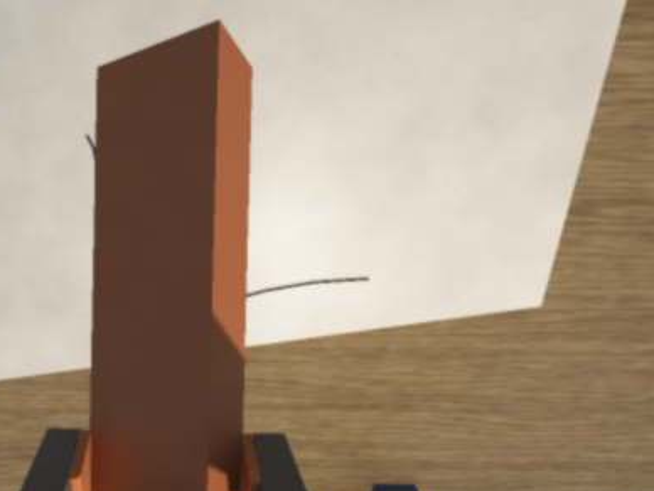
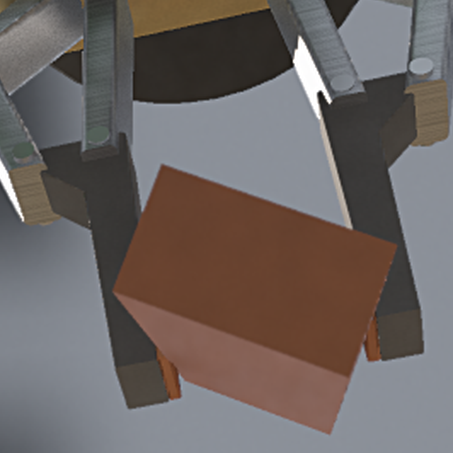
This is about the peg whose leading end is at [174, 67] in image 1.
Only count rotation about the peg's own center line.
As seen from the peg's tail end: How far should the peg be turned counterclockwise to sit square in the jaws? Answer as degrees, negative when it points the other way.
-31

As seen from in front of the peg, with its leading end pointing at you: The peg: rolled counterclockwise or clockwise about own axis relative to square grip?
Clockwise

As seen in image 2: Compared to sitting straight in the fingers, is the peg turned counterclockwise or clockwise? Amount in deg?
31° clockwise

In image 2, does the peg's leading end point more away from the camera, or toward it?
Toward

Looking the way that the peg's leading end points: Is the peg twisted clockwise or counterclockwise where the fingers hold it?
Counterclockwise
